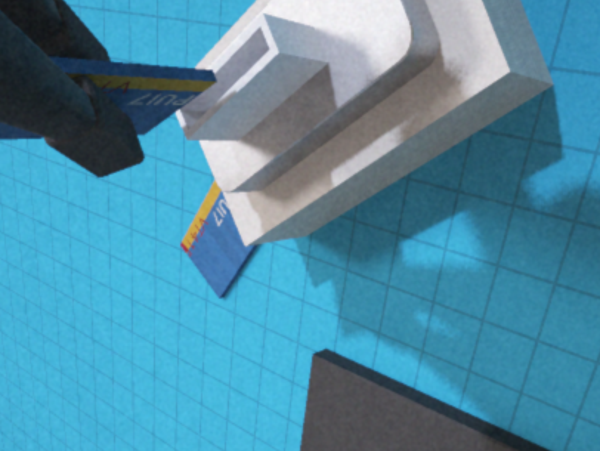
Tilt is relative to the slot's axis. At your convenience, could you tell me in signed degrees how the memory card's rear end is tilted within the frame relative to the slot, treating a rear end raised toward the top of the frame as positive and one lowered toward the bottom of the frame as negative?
-2.7°
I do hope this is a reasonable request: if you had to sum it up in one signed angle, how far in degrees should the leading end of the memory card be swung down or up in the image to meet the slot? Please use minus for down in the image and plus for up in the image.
-2.7°
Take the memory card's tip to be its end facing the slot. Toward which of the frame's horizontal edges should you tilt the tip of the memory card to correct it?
Toward the bottom edge
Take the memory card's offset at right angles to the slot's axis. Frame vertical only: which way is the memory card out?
Toward the bottom
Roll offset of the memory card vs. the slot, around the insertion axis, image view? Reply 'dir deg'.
cw 7.3
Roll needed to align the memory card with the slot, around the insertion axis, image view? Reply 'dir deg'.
ccw 7.3
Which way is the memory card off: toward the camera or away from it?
Away from the camera, 7 mm.
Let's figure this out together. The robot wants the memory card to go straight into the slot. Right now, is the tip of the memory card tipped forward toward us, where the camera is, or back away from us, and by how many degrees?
Back away from us, 1.8 degrees.
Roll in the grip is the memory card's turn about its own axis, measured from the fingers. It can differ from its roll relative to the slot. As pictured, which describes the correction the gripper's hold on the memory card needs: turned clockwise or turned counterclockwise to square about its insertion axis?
It needs to be turned counterclockwise.
